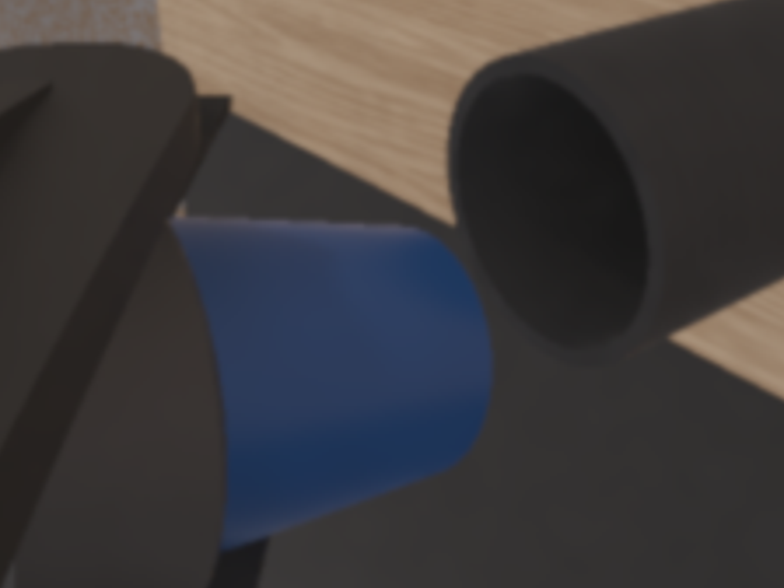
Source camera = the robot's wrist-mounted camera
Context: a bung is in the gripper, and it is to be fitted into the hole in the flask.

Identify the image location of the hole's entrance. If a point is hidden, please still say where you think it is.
(545, 214)
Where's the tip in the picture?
(408, 351)
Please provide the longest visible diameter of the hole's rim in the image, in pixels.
288
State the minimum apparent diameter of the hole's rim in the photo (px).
173
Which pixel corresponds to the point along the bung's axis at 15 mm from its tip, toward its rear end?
(252, 375)
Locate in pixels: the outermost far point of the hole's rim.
(473, 246)
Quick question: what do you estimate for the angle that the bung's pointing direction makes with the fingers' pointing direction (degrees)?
51
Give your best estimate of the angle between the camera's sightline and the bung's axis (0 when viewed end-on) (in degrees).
53
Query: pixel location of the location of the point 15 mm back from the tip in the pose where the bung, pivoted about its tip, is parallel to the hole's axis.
(250, 417)
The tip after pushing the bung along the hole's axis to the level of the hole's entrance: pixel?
(540, 294)
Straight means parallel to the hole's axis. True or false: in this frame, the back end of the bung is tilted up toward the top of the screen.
True
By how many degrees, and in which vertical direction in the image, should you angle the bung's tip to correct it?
12° up
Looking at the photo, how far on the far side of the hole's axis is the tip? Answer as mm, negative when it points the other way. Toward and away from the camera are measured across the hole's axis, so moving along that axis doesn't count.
5
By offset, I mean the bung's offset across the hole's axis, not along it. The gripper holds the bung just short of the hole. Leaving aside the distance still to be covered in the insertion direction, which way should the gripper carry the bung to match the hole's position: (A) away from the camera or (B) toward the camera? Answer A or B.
B
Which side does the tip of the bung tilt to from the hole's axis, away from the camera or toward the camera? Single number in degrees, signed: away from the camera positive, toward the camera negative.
10
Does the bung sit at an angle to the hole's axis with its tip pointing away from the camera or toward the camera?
away
